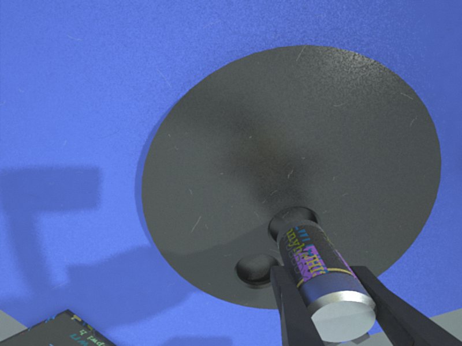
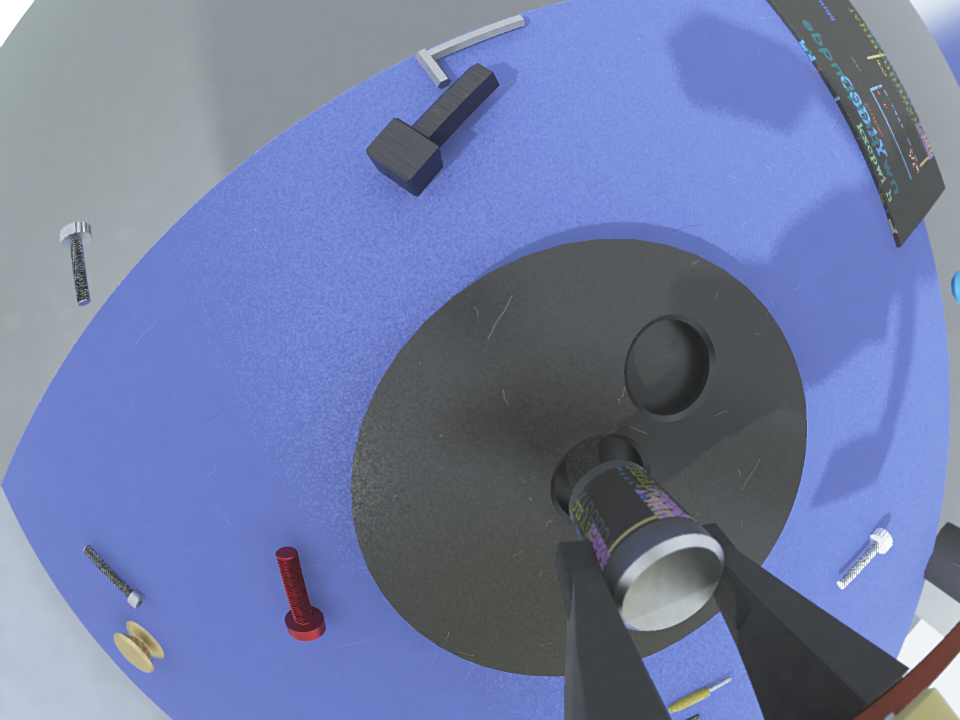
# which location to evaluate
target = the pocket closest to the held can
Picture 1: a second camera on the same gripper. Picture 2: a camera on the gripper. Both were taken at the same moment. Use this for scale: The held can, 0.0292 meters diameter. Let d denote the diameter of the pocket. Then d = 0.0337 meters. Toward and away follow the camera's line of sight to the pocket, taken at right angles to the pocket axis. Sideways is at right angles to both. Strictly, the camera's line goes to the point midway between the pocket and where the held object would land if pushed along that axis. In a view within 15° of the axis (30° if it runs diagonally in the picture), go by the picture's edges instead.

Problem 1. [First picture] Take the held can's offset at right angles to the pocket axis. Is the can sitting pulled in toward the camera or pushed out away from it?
Pulled in toward the camera, 1.2 mm.
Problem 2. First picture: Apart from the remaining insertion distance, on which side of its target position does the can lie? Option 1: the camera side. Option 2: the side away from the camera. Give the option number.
1
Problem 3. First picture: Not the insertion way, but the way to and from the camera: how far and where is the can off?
1.2 mm too close to the camera
